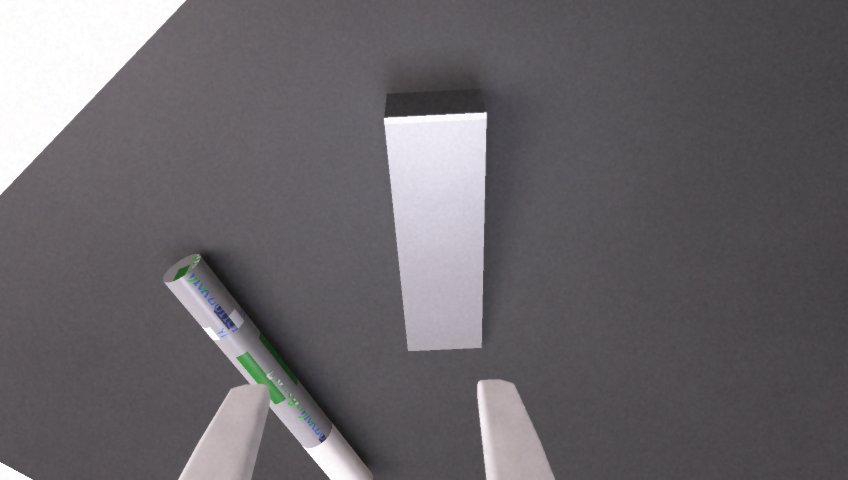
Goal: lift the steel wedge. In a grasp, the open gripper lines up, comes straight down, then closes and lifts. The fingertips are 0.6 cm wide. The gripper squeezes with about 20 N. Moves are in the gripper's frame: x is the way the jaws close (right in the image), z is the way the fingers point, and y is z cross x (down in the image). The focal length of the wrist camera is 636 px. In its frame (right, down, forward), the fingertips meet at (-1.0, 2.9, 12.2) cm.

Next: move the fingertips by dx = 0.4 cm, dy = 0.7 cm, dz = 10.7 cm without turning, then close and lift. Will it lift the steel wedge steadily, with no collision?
No
